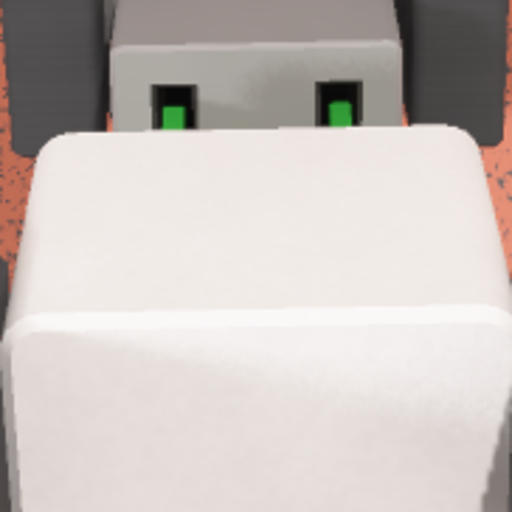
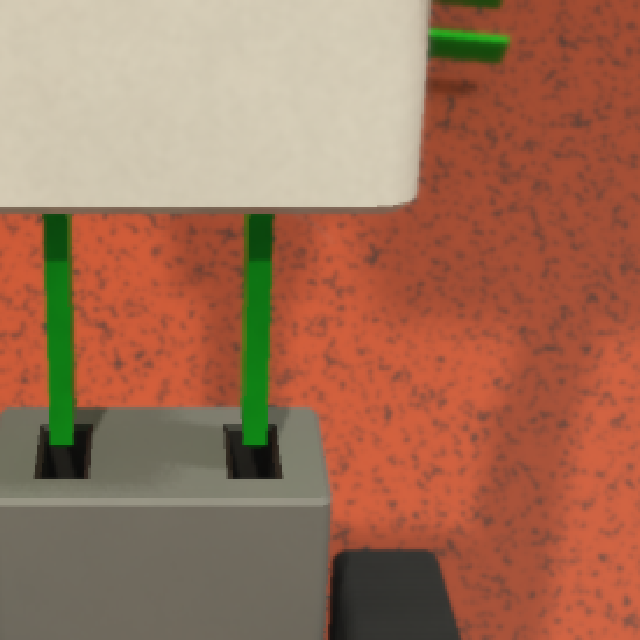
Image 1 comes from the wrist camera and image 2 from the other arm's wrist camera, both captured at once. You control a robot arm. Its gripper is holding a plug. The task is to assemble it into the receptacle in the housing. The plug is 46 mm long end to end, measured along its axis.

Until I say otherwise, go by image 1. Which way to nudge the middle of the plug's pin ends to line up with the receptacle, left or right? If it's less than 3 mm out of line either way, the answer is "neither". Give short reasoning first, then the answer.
Leading end at (257, 140), receptacle at (257, 132)
Gap along the axis ≈ 1.6 mm
Pushed straight in, it lands at (257, 132)
Its miss has a component of 0.0 px left
Scale that way ≈ 12.83 px/mm
Offset = 0.0 / 12.83 = 0.0 mm
Answer: neither
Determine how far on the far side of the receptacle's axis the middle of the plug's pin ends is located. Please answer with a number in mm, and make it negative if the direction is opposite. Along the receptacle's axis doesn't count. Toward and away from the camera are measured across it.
0.0
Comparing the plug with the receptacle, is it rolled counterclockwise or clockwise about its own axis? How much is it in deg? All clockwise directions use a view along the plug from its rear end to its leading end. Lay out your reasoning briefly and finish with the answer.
Across its leading end, its midline runs from (165, 142) to (349, 138)
Matched to the receptacle, that would run from (165, 142) to (349, 138)
So it's rolled about 0°
Answer: 0°
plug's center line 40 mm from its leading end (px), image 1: (262, 396)
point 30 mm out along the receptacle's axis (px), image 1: (260, 310)
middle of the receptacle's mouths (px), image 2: (158, 450)
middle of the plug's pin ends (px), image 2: (158, 429)
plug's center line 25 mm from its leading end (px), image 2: (158, 52)
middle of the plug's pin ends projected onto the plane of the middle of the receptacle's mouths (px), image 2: (158, 450)
